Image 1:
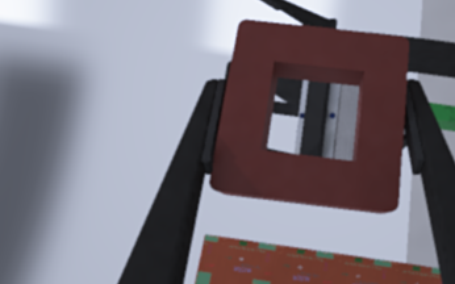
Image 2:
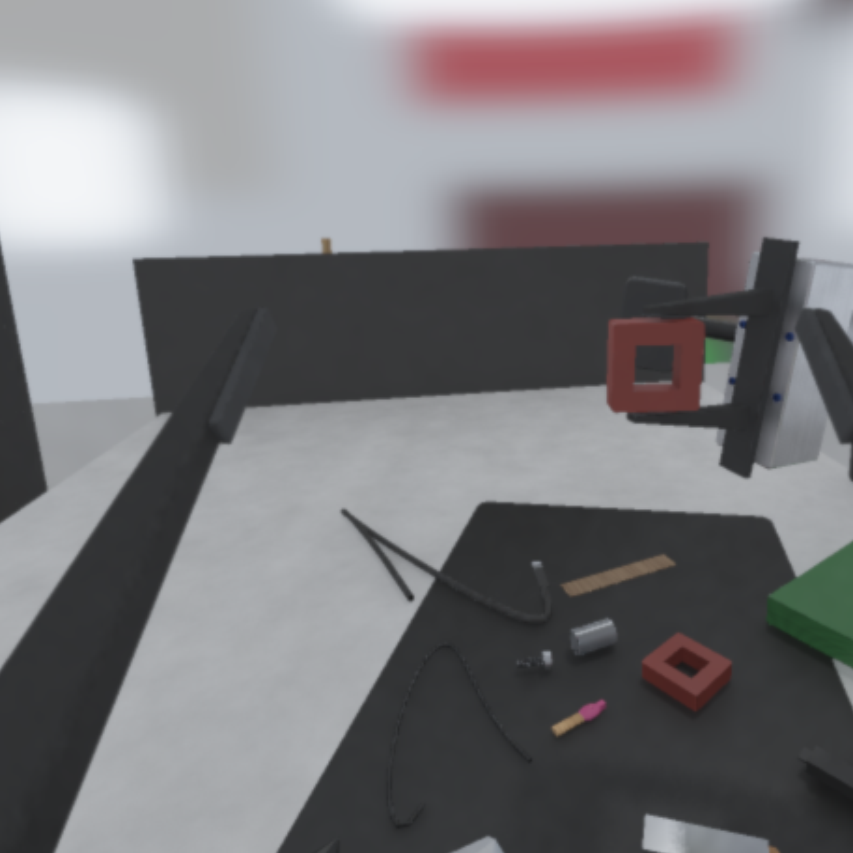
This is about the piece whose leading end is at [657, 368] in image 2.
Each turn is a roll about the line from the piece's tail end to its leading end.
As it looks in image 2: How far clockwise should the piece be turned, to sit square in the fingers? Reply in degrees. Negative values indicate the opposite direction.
7

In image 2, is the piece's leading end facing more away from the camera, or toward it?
toward
